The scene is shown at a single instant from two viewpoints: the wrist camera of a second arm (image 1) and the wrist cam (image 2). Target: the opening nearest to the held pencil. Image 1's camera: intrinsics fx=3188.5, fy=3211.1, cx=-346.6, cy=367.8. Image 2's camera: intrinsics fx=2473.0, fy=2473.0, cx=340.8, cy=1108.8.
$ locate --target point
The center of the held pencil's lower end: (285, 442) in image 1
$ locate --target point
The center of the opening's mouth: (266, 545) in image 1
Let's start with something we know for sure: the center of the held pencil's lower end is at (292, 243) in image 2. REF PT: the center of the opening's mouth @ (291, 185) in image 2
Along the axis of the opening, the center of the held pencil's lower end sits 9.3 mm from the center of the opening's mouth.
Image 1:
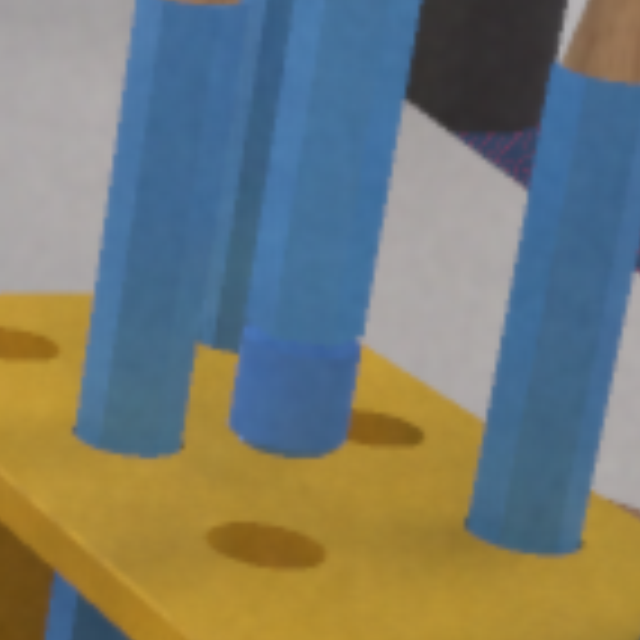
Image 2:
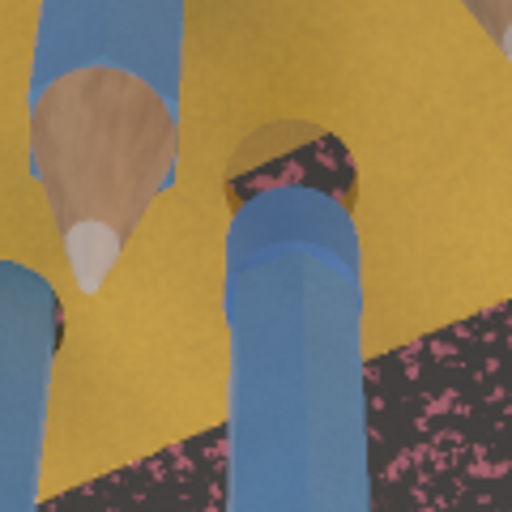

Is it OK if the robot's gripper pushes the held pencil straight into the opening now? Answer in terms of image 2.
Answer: Yes. It's lined up and straight, so push it straight in.
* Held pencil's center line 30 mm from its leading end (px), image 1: (342, 91)
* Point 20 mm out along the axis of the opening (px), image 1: (303, 320)
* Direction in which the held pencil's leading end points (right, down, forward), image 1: [-0.09, 0.94, 0.33]
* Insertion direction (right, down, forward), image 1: [-0.09, 0.94, 0.33]
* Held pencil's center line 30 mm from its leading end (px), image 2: (296, 469)
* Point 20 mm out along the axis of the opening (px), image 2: (293, 319)
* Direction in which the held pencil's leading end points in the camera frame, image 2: [-0.02, -0.73, 0.68]
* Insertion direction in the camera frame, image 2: [-0.02, -0.73, 0.69]
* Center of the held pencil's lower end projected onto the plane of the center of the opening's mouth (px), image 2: (291, 183)
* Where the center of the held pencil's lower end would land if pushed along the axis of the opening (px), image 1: (268, 545)
